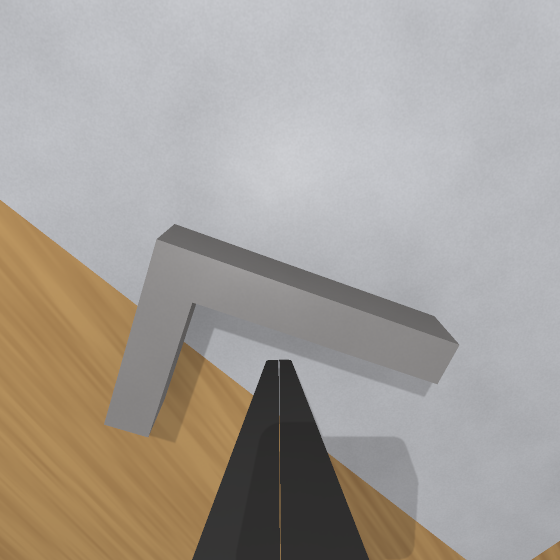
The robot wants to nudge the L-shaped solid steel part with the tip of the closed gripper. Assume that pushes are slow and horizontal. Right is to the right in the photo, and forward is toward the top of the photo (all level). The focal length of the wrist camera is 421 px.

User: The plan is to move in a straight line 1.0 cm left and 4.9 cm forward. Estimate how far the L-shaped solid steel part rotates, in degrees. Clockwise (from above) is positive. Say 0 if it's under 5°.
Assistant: -25
